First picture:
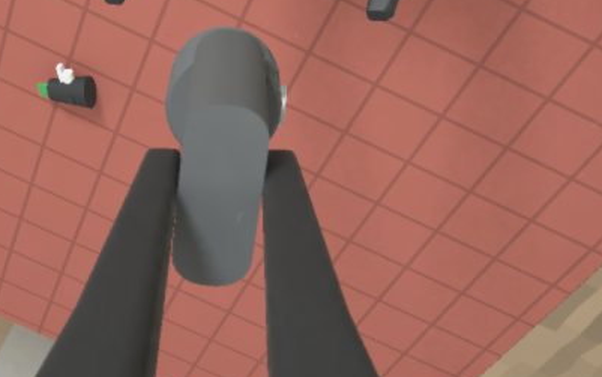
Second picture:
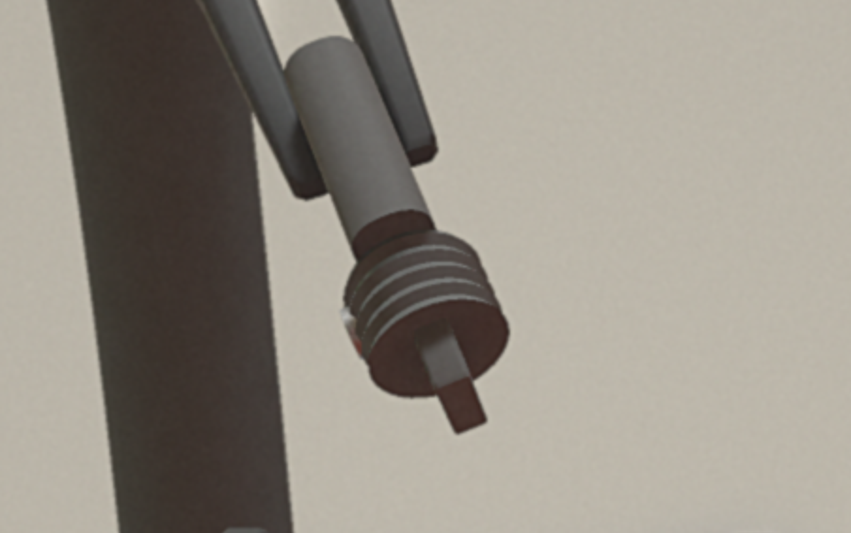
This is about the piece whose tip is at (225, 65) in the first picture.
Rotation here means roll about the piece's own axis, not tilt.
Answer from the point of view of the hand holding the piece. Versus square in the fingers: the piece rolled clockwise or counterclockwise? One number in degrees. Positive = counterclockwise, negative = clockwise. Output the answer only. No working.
-6

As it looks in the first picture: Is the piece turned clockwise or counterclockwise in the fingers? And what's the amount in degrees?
6° clockwise

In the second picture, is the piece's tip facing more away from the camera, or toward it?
Toward
